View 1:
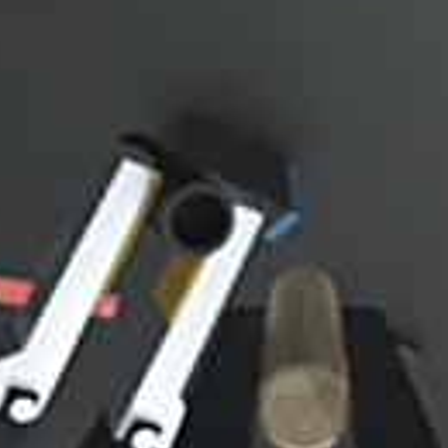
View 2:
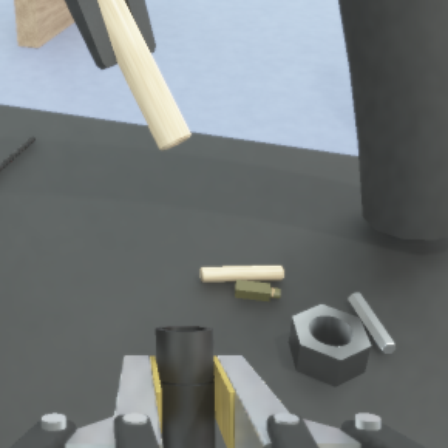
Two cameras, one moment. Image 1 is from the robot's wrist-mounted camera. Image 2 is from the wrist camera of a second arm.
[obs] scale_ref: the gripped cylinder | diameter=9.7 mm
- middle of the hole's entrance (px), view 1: [199, 221]
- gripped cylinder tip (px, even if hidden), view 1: [303, 296]
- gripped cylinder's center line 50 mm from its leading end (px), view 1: [303, 396]
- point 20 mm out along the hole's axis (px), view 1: [235, 252]
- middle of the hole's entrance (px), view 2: [184, 328]
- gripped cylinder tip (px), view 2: [176, 143]
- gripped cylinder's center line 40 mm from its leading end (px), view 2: [114, 18]
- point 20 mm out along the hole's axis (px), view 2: [183, 252]
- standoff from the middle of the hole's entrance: 49.9 mm
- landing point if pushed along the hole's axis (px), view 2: [178, 327]
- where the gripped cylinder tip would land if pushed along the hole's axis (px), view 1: [198, 208]
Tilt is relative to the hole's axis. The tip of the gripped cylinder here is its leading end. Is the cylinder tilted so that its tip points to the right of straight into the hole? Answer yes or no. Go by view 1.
yes
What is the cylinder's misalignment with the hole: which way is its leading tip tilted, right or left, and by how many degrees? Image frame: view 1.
Right, 24 degrees
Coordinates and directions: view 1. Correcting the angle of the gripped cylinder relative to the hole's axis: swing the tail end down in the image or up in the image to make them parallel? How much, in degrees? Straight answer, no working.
down, 10 deg
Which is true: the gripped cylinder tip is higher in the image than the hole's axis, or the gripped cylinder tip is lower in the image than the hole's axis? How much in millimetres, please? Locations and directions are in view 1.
higher, 2.5 mm
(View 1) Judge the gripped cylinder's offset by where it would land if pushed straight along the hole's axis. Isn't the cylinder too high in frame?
Yes
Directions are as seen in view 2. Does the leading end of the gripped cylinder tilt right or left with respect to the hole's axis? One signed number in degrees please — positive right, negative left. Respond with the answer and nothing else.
25
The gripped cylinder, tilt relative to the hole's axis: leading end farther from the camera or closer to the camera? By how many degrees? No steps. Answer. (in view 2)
farther, 5 deg
